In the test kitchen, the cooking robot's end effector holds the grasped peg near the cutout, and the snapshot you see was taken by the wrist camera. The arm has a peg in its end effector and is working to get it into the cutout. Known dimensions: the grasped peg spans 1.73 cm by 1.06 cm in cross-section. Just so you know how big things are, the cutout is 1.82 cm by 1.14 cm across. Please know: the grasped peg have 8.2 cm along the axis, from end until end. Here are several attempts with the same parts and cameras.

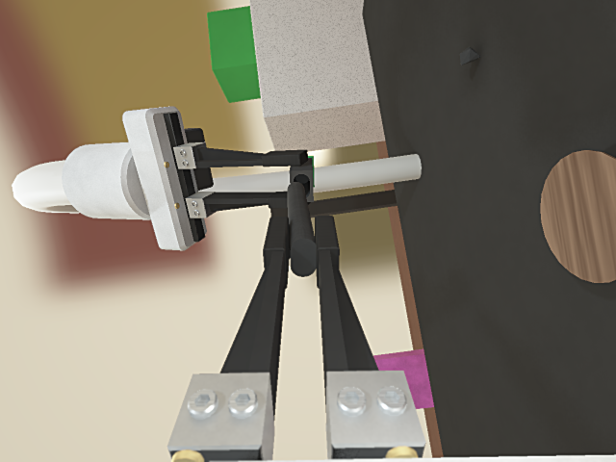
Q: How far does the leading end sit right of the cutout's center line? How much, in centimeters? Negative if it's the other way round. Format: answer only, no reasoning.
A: -0.34
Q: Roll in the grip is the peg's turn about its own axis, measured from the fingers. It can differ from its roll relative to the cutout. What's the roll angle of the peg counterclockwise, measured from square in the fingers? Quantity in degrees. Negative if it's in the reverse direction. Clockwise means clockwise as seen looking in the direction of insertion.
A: -2
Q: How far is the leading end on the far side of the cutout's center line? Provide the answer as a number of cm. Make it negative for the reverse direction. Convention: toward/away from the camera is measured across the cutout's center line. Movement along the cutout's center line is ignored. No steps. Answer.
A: -0.29
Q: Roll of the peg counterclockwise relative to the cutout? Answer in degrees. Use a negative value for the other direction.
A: -3
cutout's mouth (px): (301,186)
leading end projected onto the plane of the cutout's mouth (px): (297,182)

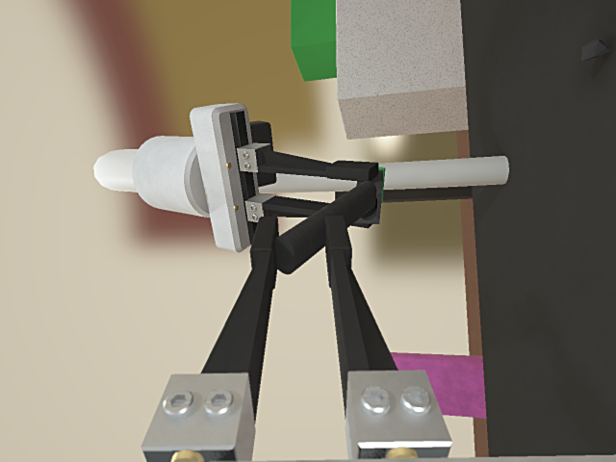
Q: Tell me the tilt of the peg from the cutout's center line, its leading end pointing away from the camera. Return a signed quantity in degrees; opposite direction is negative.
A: -1
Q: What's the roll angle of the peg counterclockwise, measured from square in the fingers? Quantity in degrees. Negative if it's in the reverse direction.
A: 0
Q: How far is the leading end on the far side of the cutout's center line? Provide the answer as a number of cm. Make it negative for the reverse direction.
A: -1.06
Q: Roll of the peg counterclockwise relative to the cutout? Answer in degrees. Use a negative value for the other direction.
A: 0
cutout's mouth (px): (367,206)
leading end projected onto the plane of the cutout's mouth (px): (368,190)

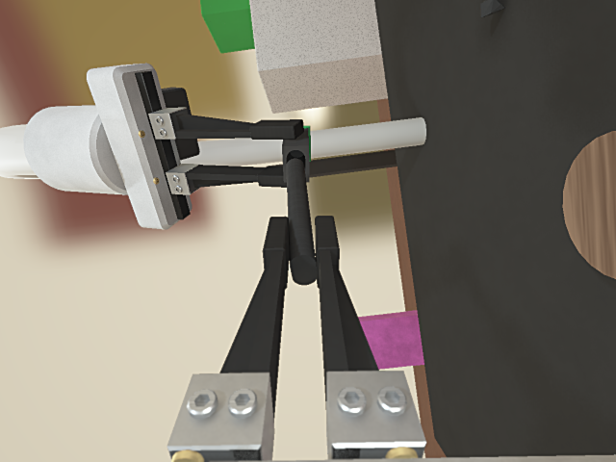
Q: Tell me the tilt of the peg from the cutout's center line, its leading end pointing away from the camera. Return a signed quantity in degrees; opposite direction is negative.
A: -8
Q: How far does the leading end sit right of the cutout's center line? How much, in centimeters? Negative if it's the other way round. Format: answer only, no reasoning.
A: +0.02
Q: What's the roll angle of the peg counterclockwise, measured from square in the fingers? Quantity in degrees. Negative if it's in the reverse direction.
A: +6
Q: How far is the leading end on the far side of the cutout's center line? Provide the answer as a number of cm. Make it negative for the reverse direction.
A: +0.17
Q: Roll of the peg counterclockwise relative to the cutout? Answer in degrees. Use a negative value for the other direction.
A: +6
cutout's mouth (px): (296,164)
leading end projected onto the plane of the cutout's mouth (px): (296,167)

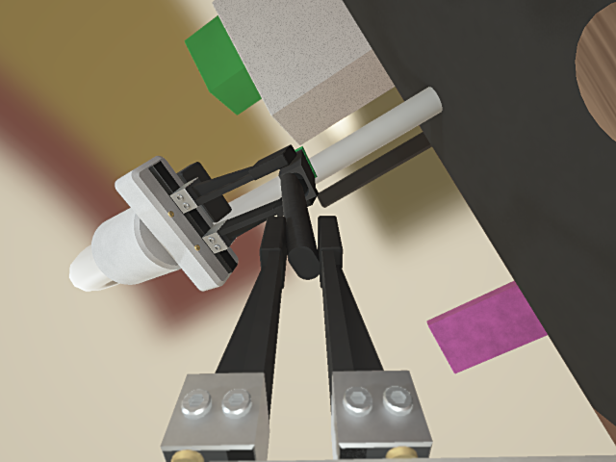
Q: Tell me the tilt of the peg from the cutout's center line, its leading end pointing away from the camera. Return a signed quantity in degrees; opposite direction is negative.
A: -3
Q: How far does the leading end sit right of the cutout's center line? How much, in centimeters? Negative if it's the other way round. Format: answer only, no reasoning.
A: -0.35
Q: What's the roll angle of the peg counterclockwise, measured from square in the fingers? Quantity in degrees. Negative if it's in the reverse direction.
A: +26
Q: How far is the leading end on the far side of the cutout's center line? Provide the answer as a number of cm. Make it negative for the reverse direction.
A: -0.39
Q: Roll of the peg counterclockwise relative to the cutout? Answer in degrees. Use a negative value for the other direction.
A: +2
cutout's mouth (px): (297,186)
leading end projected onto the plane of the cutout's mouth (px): (292,179)

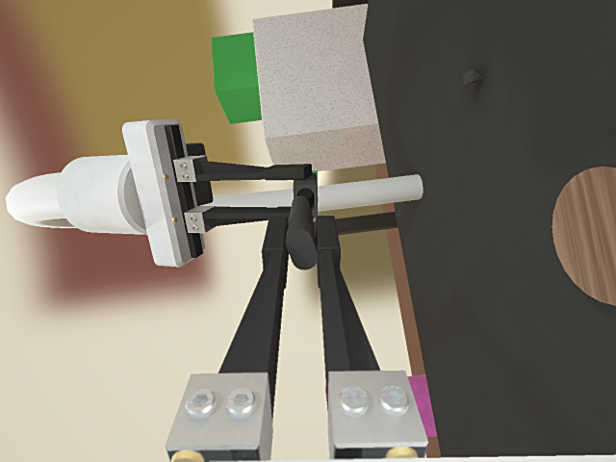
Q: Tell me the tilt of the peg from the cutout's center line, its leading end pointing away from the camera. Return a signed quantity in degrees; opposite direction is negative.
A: +5
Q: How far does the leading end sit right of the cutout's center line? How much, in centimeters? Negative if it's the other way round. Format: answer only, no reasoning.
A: -0.21
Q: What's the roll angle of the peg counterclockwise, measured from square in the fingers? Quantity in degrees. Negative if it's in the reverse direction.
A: +18
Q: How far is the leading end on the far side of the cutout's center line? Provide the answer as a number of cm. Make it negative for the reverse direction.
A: +0.05
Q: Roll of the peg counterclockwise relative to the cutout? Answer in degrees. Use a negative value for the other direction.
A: +18
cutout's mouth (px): (305,201)
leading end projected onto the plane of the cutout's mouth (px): (302,201)

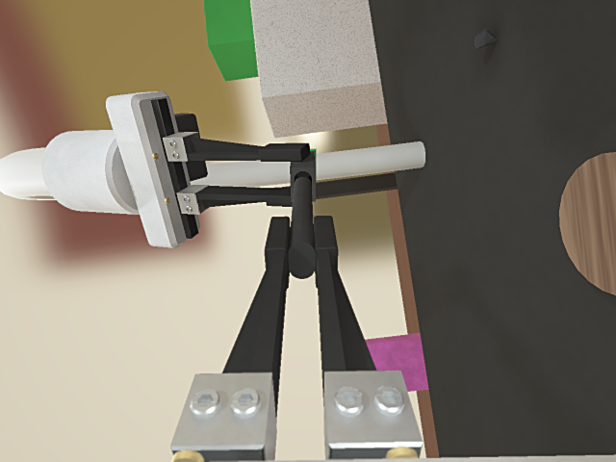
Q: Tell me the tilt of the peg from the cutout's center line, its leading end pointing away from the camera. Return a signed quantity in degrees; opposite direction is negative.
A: 0
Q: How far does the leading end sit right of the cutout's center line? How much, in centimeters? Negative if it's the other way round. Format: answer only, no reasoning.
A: 0.00
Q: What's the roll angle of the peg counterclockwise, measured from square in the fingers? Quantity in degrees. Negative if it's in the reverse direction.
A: 0
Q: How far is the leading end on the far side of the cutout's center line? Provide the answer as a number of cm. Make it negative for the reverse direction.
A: 0.00
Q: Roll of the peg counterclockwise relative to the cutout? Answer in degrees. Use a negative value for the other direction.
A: 0
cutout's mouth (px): (303,185)
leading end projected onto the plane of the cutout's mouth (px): (303,185)

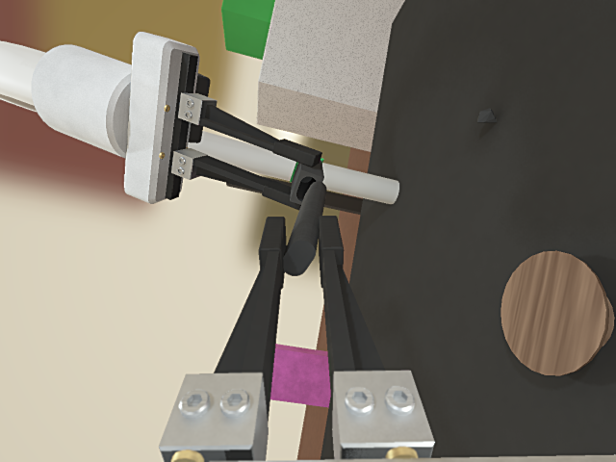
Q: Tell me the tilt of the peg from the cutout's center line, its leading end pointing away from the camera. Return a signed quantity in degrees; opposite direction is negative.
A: +3
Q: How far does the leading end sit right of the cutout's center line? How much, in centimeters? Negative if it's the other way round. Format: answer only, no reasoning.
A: +0.53
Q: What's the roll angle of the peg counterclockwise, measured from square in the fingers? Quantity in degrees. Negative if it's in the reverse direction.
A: -31
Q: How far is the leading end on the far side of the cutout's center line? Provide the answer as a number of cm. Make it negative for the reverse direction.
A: -0.25
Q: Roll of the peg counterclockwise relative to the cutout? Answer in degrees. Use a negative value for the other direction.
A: -10
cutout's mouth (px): (306,189)
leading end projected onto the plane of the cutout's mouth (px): (314,185)

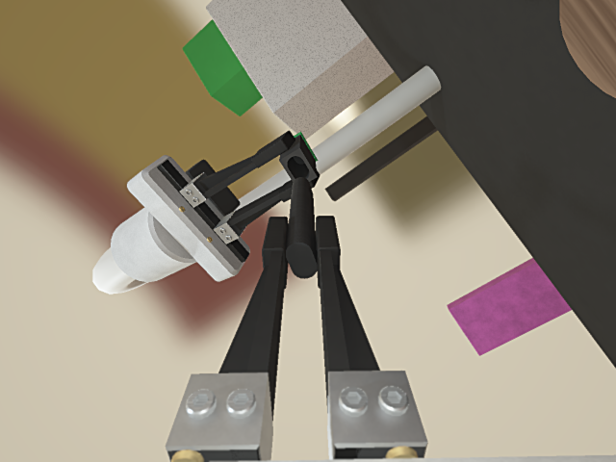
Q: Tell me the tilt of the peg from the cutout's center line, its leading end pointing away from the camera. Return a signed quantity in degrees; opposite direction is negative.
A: +1
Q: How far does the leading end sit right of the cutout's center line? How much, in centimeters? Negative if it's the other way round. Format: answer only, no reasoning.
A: +0.31
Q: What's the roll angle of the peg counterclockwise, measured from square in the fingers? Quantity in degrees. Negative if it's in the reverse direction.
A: +18
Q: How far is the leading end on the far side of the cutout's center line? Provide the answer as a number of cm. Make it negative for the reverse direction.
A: +0.58
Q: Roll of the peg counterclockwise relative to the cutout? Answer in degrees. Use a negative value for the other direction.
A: -12
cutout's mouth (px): (298,168)
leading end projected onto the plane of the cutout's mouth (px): (302,177)
